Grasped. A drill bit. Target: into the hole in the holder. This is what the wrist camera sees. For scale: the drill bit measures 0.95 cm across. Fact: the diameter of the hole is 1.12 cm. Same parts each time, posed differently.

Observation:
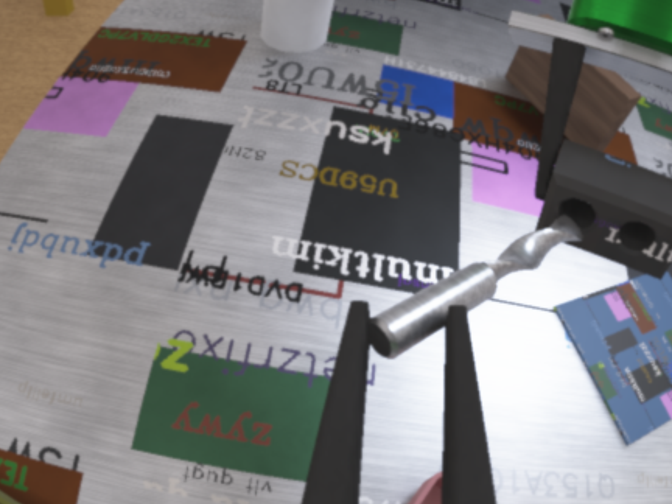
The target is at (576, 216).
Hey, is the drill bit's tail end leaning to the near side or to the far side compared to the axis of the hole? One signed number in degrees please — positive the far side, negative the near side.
-14
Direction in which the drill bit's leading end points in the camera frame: [0.71, -0.41, 0.58]
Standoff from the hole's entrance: 2 mm

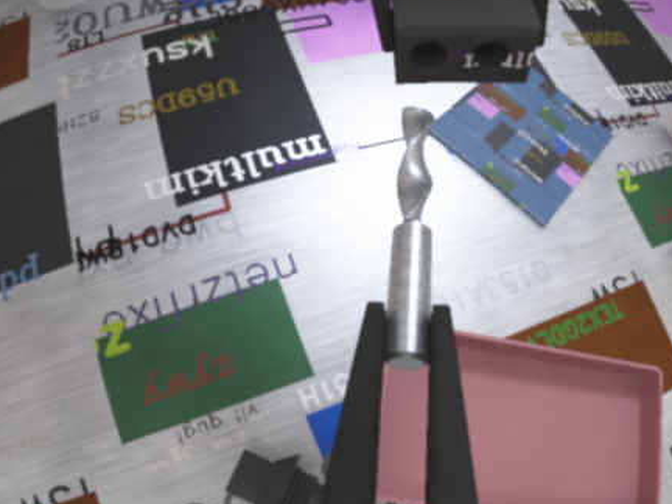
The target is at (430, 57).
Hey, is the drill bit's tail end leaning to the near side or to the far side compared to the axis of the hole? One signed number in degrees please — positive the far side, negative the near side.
-8
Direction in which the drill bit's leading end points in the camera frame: [0.03, -0.89, 0.45]
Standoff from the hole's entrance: 21 mm

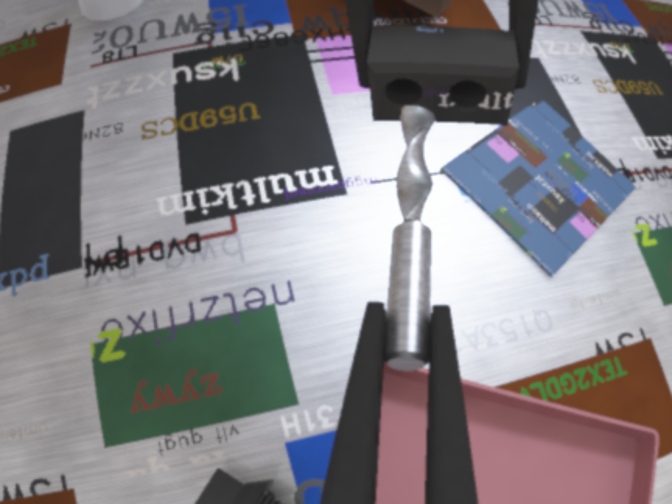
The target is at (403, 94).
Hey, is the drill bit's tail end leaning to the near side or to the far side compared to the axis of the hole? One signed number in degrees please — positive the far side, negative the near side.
-3
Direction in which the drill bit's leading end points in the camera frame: [0.03, -0.89, 0.45]
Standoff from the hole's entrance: 11 mm

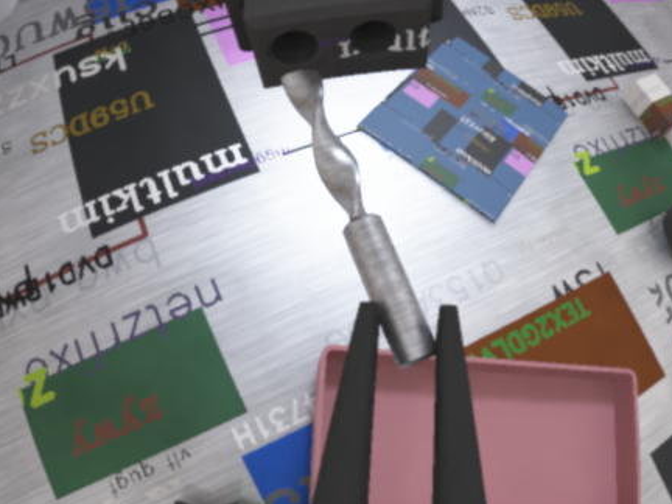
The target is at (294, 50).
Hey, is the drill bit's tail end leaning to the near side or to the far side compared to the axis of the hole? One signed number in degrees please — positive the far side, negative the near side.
10
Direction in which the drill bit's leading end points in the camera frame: [-0.39, -0.92, 0.08]
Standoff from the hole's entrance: 3 mm

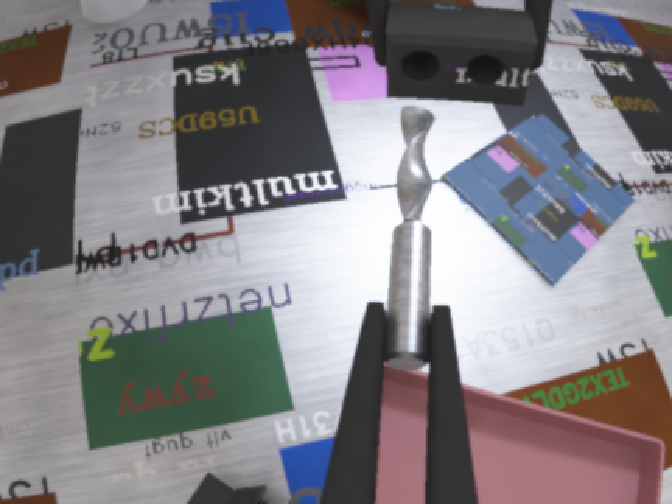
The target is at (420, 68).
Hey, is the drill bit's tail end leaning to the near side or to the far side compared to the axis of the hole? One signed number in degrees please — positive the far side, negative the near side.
0
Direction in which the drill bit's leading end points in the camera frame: [0.03, -0.89, 0.45]
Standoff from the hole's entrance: 15 mm

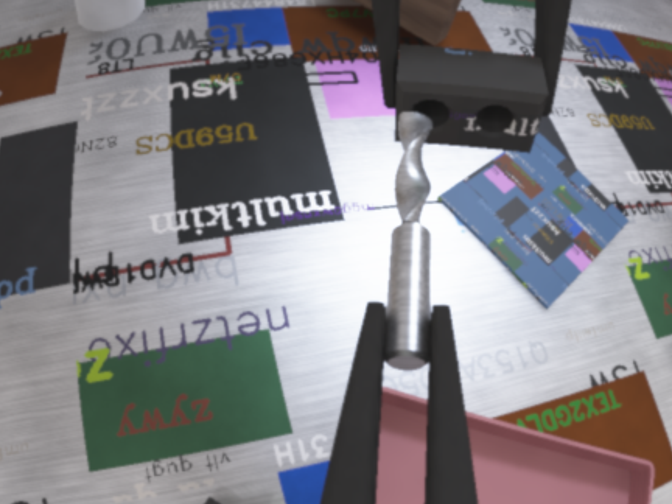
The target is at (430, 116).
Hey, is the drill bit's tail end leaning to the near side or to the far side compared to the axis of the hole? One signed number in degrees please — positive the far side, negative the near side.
-2
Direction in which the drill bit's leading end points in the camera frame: [0.02, -0.88, 0.48]
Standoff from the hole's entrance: 4 mm

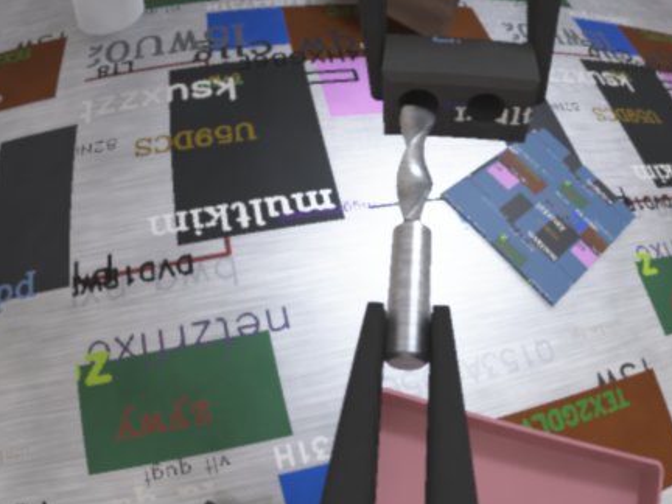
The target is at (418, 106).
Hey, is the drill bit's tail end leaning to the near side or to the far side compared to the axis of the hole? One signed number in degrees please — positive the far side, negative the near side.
0
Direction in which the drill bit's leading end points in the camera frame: [0.03, -0.89, 0.45]
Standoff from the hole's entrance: 2 mm

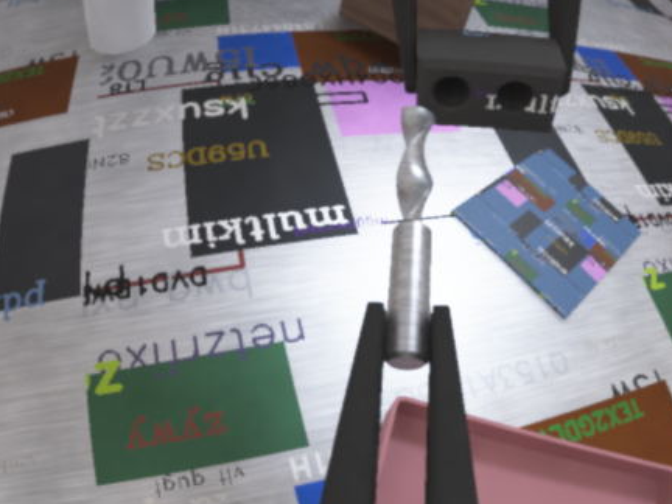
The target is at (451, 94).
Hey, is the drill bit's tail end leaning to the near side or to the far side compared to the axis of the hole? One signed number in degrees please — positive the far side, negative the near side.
4
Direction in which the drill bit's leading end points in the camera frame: [0.03, -0.89, 0.45]
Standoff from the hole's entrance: 10 mm
